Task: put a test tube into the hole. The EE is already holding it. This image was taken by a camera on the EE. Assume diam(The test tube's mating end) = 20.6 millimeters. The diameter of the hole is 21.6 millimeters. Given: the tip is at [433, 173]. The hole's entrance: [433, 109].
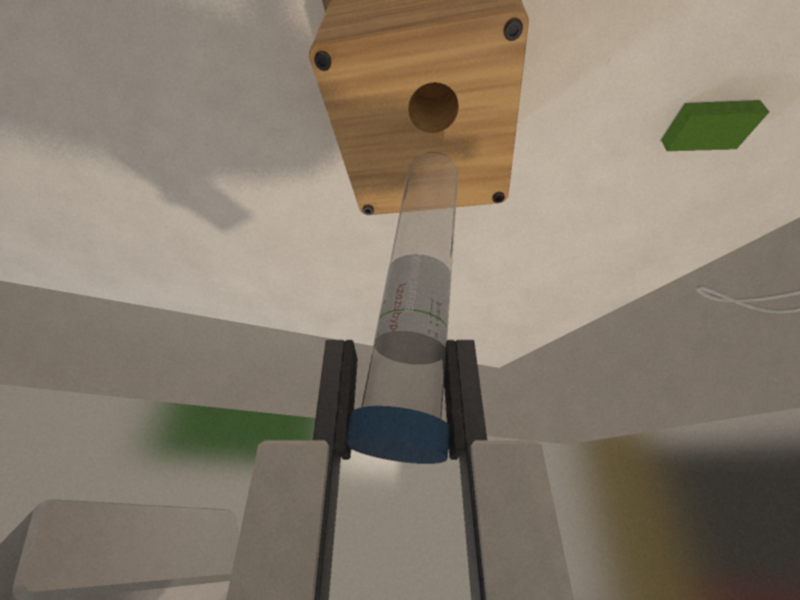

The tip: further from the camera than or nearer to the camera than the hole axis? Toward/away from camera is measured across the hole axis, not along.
Further

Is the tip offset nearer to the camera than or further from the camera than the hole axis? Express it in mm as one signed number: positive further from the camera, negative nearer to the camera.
10.6

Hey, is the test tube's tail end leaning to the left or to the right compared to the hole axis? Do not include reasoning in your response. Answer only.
Left

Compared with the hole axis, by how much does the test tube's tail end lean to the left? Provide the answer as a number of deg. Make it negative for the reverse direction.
5

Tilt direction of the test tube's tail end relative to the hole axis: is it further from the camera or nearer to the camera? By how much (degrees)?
Nearer, 1°

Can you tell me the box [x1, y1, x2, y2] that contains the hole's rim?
[408, 82, 458, 132]

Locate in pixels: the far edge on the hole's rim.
[433, 132]

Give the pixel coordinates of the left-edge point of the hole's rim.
[408, 110]

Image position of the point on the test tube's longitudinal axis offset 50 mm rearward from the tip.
[420, 268]

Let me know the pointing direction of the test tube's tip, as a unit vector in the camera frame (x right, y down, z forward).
[0.14, -0.82, 0.55]

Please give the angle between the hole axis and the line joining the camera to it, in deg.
28°

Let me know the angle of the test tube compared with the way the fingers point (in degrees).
8°

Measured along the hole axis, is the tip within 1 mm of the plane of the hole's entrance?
No

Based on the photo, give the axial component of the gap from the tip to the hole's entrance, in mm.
29.1 mm

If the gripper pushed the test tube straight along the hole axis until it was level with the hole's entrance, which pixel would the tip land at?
[432, 132]

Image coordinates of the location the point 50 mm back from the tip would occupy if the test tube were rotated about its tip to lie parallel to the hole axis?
[434, 270]

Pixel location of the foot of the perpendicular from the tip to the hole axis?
[433, 149]
